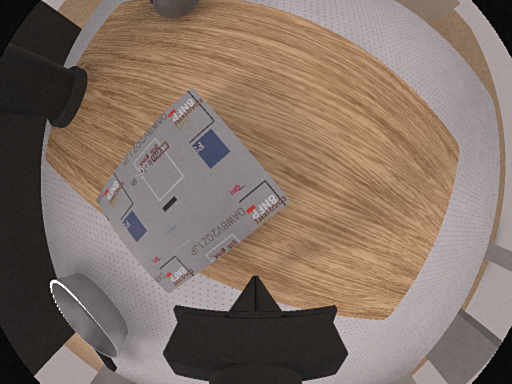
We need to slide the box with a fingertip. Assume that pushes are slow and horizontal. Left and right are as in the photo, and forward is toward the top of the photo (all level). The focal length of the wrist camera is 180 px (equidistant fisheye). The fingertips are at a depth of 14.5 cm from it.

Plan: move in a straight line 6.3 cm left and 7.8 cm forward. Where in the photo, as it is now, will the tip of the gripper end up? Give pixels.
(177, 192)

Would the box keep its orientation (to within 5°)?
Yes.
